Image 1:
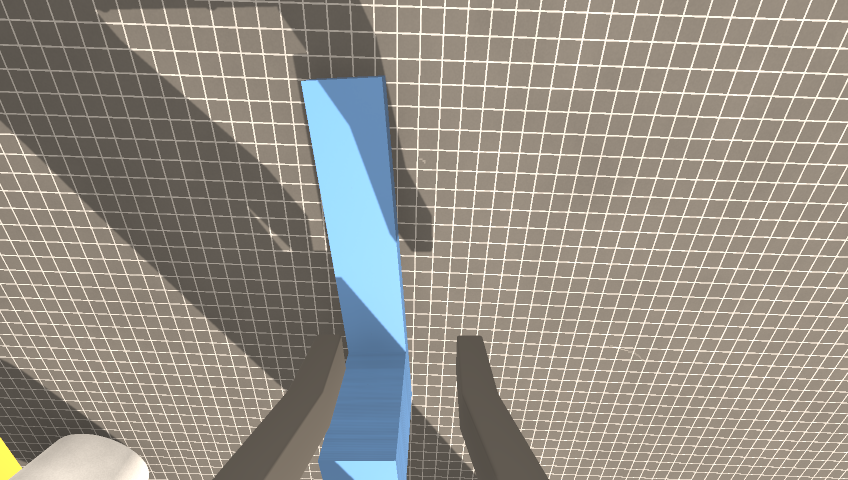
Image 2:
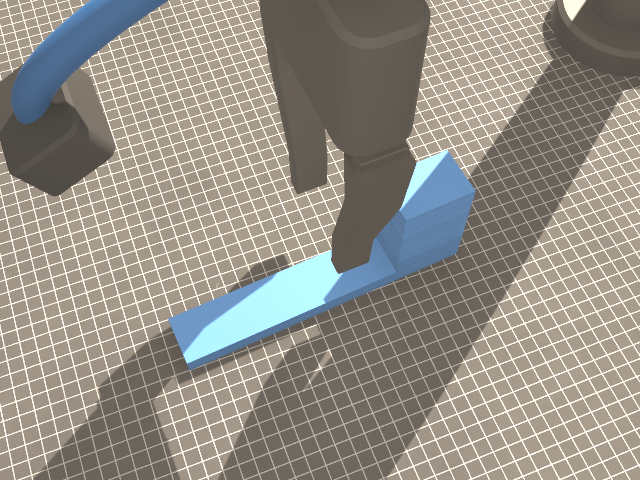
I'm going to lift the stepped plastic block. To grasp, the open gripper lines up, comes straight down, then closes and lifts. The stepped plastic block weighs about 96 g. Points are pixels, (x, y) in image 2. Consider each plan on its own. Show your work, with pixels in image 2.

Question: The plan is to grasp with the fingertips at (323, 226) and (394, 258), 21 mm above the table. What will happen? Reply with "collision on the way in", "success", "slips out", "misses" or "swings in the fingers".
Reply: Way in: a finger hits the stepped plastic block at (410, 203).
Answer: collision on the way in

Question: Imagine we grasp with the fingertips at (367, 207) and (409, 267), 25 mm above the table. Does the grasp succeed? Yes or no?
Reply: Way in: clear.
The fingers overlap it by 39 mm from their tips.
Width at the pads: 27 mm
Once gripped, the pads press on it head-on.
Weight: about 96 g
Center of mass: (375, 244), 9 mm horizontally from the middle of where it's gripped
The pads can hold that.
Answer: Yes

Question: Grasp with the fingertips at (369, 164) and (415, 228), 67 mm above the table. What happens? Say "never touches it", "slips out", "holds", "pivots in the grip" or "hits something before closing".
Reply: Way in: clear.
Between the pads: nothing. They close 2 mm short of it.
Answer: never touches it

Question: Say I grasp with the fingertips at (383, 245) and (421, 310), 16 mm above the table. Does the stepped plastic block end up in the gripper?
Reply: Way in: a finger hits the stepped plastic block at (404, 192).
Answer: No.

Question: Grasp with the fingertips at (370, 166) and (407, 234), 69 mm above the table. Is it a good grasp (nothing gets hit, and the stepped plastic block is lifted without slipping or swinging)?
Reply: Way in: clear.
Between the pads: nothing. They close 5 mm short of it.
Answer: No.

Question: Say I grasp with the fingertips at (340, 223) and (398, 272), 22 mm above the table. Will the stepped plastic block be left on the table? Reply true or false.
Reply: Way in: clear.
The fingers overlap it by 43 mm from their tips.
They only catch its edge, so the first finger pushes it aside.
Answer: true
